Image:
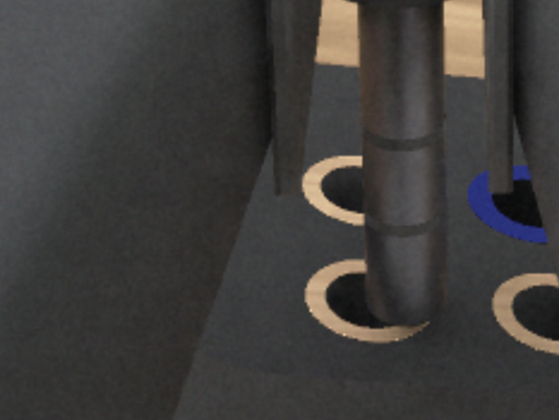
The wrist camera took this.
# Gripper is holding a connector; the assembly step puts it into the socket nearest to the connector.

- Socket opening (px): x=369, y=300
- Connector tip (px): x=407, y=309
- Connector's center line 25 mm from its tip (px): x=401, y=28
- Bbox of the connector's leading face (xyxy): [379, 291, 435, 327]
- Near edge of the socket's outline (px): x=364, y=328
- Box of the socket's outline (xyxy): [325, 272, 414, 329]
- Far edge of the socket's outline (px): x=374, y=273
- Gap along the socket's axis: 0.5 mm
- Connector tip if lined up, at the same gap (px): x=370, y=294
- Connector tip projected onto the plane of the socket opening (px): x=406, y=314
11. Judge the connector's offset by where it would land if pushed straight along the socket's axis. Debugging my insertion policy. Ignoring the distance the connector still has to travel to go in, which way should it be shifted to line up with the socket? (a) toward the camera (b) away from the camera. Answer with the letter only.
b
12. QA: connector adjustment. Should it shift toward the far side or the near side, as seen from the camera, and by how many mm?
Far side, 1.0 mm
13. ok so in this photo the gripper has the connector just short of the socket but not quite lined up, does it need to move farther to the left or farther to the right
farther to the left
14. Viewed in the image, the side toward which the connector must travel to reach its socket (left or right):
Left
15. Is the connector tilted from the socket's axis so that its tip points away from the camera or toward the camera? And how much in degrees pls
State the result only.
Away, 1°
